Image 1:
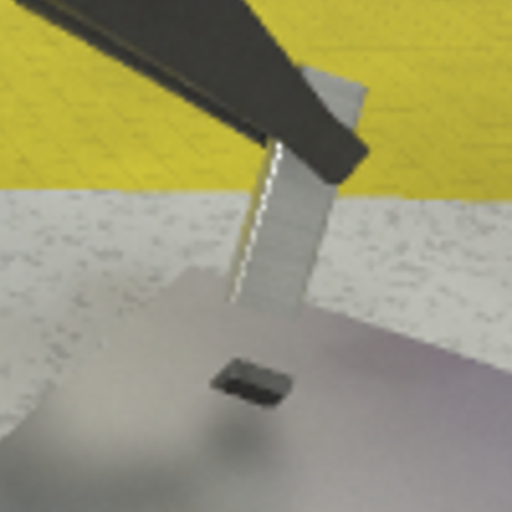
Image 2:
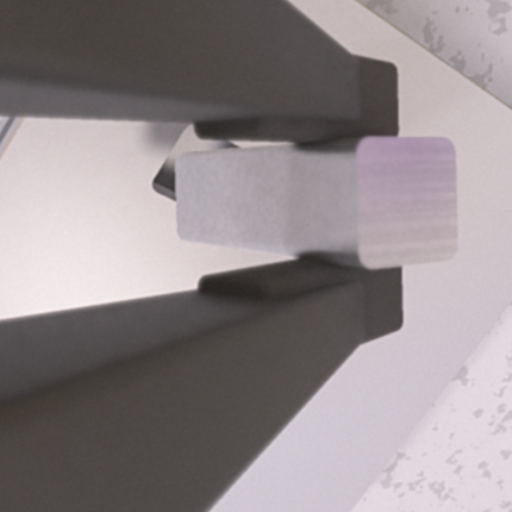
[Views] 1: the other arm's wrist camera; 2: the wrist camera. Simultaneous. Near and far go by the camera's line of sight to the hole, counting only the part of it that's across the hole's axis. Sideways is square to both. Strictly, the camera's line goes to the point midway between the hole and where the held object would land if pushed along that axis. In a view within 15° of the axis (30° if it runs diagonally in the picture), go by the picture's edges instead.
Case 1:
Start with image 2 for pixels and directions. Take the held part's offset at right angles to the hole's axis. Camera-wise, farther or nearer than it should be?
Nearer
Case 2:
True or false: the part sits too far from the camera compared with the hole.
False
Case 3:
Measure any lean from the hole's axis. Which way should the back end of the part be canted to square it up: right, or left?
It should be canted left.
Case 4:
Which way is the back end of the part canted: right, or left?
It's canted right.
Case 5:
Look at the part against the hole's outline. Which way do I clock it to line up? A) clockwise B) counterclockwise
A
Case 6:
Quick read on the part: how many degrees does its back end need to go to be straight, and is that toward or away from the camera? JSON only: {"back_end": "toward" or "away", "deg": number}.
{"back_end": "away", "deg": 16}
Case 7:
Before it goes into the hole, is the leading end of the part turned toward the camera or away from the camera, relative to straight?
away
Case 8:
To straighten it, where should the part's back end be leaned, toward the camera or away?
It should be leaned away from the camera.
